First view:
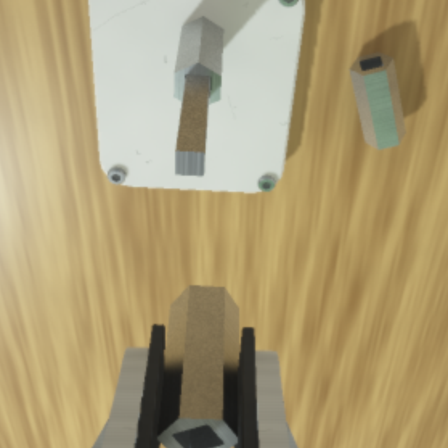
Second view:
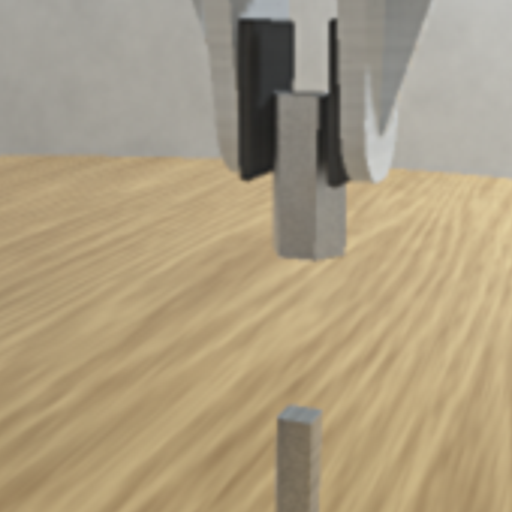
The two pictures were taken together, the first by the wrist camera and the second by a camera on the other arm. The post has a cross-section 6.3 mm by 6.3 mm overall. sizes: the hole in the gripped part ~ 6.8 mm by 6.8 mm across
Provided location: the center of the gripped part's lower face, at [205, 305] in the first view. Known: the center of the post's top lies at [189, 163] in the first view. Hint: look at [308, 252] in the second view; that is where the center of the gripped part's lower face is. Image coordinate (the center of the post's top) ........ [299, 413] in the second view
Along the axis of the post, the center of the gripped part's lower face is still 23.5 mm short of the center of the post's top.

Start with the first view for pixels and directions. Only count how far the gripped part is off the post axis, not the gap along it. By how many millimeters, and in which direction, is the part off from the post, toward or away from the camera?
17.5 mm away from the camera

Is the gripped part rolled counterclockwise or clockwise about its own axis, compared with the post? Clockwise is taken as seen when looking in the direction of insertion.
counterclockwise

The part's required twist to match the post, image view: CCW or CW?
CW

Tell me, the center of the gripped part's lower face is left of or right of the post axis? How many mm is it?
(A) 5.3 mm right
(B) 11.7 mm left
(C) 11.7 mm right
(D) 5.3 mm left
A
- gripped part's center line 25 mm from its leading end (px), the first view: [199, 419]
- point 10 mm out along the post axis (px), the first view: [186, 193]
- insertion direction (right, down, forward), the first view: [-0.05, -0.59, 0.81]
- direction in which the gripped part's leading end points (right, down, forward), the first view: [-0.05, -0.60, 0.80]
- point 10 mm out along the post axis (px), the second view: [300, 358]
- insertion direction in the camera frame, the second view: [0.01, 0.90, 0.44]
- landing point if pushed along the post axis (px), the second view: [306, 375]
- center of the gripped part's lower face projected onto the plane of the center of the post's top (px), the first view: [209, 226]
